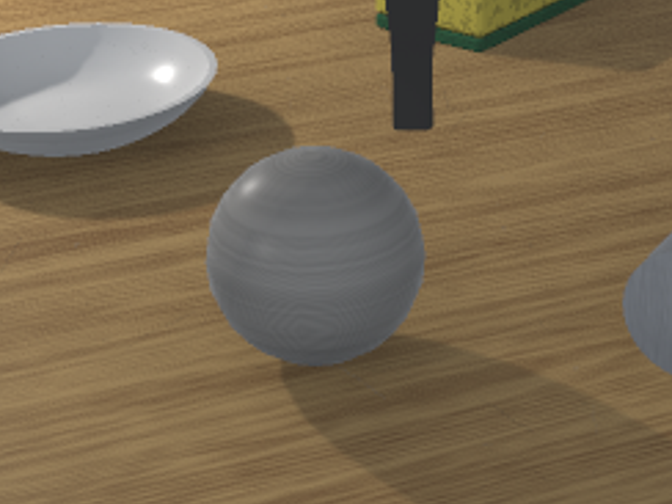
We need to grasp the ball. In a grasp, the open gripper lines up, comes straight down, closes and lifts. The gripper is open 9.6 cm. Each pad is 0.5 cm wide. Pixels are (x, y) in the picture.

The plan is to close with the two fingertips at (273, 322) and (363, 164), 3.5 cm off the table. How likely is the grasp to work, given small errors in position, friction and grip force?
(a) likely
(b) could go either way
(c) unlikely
a
